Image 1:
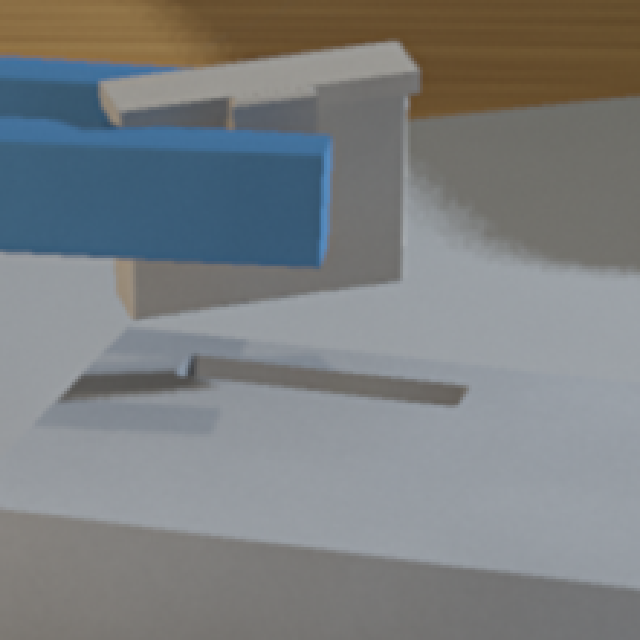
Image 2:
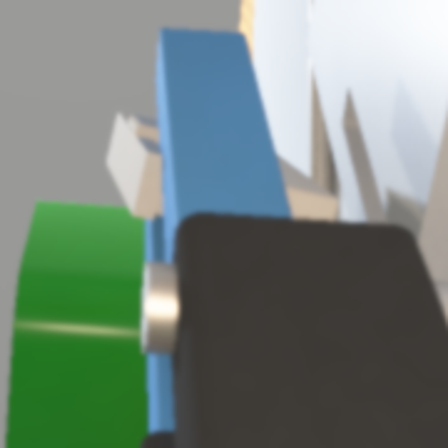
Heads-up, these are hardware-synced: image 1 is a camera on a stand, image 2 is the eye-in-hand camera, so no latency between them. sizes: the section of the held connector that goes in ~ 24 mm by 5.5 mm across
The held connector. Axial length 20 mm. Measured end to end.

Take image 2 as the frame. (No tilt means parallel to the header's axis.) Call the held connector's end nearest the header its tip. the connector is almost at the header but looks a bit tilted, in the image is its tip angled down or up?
its tip is angled down.
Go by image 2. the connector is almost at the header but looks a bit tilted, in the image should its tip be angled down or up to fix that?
its tip should be angled up.
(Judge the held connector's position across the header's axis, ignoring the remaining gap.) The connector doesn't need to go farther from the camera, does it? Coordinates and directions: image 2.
Yes, it does.
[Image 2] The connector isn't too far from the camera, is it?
No, it isn't.
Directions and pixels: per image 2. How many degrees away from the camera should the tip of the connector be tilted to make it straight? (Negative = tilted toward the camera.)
-7°
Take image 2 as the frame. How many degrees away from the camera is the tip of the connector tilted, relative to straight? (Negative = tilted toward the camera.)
7°
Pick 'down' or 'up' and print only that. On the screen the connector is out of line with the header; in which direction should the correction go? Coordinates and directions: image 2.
up
